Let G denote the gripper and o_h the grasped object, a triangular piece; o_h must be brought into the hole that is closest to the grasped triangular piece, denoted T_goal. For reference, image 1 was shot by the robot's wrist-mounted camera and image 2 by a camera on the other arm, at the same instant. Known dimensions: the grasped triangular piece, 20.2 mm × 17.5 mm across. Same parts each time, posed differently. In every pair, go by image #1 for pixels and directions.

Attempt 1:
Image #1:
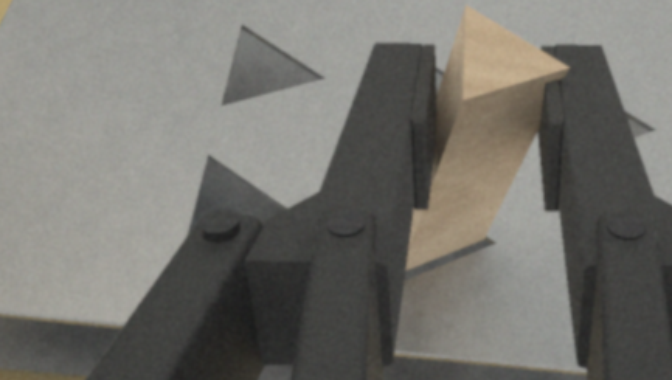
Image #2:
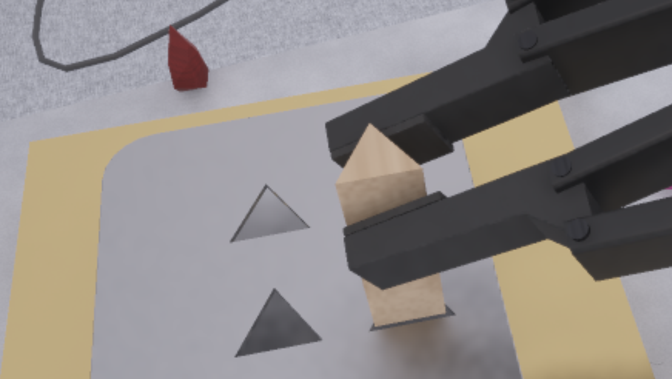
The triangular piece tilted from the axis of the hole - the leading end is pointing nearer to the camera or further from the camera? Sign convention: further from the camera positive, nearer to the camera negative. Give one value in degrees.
0
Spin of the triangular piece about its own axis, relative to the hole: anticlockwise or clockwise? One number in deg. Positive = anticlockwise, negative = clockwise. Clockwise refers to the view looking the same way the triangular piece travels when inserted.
0
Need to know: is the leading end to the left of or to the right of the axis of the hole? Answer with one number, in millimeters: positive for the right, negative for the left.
-0.3
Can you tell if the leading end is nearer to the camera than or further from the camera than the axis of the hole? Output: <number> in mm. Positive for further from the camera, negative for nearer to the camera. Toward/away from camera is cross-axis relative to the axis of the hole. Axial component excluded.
0.4
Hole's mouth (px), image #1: [431, 234]

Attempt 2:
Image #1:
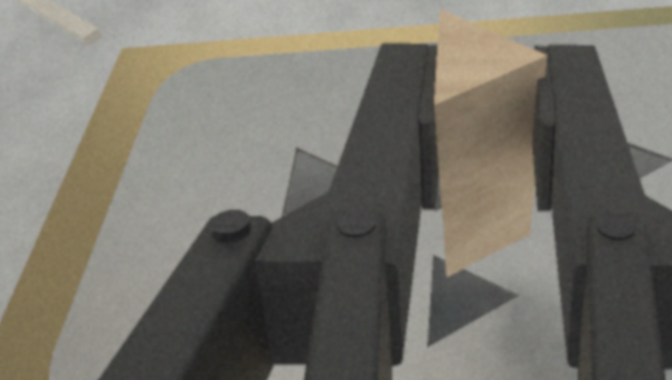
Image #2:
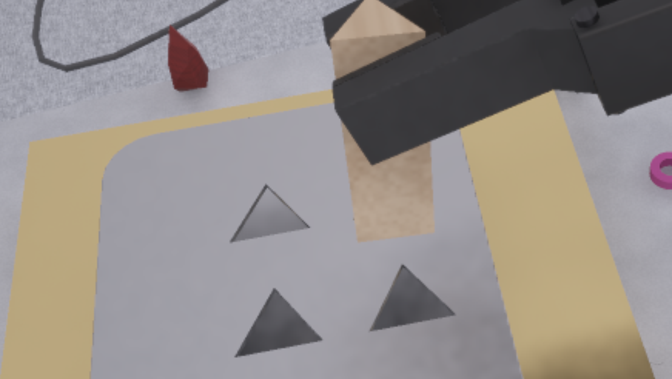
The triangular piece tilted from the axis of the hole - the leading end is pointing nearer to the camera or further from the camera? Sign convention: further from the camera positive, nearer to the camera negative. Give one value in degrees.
6
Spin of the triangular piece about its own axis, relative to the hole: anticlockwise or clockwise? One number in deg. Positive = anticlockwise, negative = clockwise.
0
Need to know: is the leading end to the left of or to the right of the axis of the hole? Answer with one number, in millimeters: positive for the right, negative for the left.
6.9
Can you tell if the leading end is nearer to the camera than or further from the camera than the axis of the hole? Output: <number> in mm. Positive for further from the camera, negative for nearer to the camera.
-1.9
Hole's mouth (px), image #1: [459, 297]

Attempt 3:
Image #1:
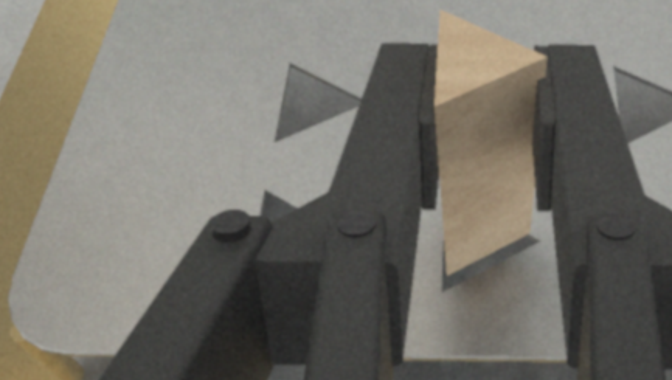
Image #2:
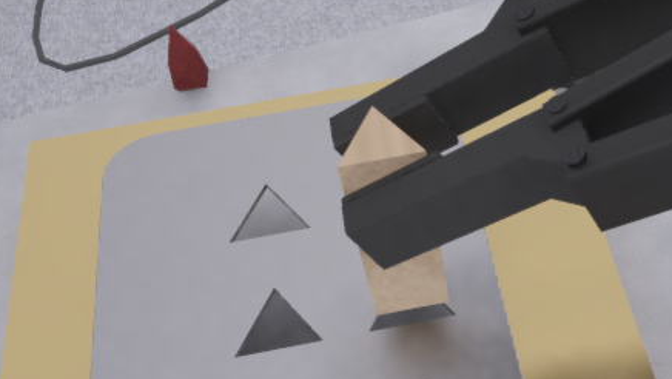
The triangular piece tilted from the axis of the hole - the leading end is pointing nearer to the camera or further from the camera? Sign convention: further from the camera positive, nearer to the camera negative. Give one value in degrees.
0
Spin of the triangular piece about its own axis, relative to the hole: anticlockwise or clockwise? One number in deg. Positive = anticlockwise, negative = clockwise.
0
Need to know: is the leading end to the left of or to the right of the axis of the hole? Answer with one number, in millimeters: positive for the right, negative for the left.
-0.1
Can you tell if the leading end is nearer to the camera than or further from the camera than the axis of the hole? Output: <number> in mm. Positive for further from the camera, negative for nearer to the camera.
-0.8
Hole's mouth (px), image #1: [476, 240]

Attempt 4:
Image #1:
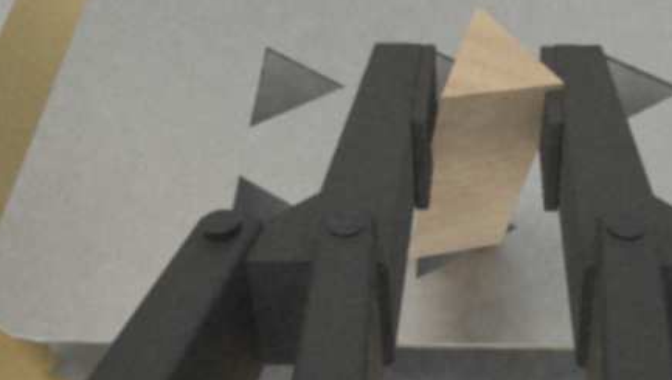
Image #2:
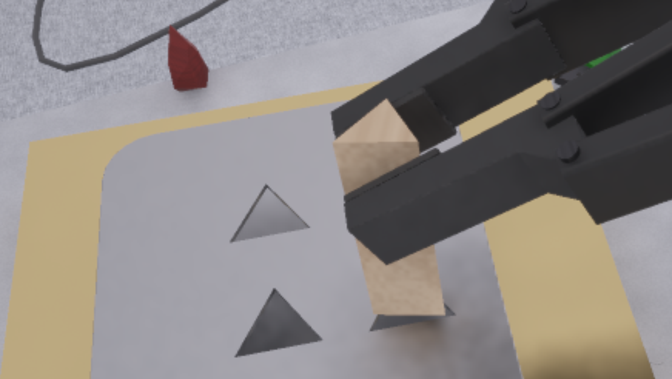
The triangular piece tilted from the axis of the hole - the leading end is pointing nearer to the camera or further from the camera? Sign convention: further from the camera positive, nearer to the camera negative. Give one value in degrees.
1
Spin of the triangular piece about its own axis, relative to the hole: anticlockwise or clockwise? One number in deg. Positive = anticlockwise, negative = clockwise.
-15
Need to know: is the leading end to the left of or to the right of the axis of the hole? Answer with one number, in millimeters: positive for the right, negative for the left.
-0.6
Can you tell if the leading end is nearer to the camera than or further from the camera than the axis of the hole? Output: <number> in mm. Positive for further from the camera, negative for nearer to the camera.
-0.9
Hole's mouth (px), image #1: [452, 226]

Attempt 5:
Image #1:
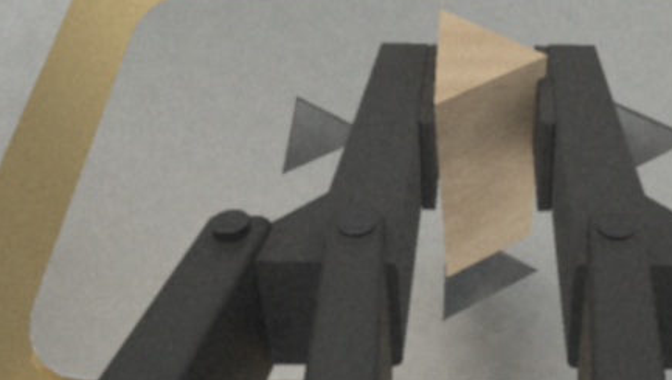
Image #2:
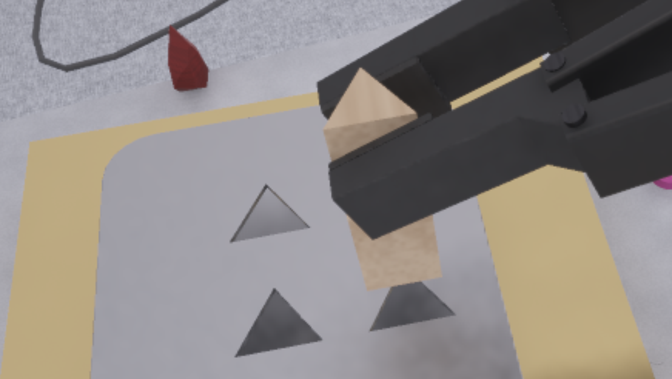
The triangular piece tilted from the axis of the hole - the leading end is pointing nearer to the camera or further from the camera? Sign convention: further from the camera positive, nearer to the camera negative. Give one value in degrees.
0
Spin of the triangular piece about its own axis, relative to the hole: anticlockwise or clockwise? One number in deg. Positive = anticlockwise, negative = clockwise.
0
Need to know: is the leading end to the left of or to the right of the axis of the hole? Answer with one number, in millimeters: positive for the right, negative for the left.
0.0
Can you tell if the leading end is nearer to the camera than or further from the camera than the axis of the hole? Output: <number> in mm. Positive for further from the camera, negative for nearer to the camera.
0.0
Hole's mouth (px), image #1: [476, 269]
